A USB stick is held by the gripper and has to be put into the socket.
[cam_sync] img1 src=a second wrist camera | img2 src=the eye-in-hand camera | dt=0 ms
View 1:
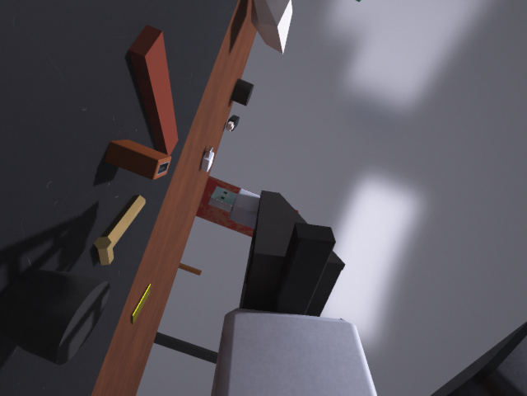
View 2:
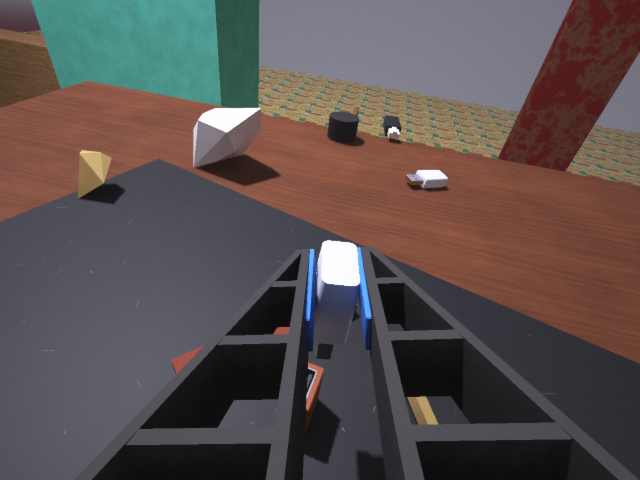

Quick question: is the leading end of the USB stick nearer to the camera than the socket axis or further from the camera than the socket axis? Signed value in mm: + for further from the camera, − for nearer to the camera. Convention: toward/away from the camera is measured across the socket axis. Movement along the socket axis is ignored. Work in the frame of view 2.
0

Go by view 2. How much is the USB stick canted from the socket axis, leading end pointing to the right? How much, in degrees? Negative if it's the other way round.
0

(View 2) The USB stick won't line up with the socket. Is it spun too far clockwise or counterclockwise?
It's spun 18° too far counterclockwise.

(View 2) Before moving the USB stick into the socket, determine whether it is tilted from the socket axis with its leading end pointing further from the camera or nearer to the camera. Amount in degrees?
0 deg

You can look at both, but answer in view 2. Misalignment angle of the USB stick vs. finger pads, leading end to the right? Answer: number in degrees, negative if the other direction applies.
-10
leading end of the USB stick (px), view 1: (212, 194)
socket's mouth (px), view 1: (163, 168)
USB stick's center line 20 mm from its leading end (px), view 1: (248, 208)
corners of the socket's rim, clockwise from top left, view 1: (159, 165), (168, 162), (166, 170), (157, 174)
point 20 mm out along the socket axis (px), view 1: (200, 182)
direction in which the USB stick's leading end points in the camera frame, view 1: [-0.93, -0.36, -0.07]
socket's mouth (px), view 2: (304, 383)
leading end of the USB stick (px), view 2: (323, 342)
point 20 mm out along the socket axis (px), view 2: (309, 352)
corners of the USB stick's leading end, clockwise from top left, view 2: (316, 327), (330, 328), (330, 360), (315, 358)
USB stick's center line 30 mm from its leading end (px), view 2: (337, 276)
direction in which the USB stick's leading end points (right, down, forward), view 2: [-0.12, 0.78, 0.62]
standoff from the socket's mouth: 28 mm
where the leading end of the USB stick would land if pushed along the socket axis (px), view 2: (314, 386)
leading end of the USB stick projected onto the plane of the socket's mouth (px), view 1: (161, 174)
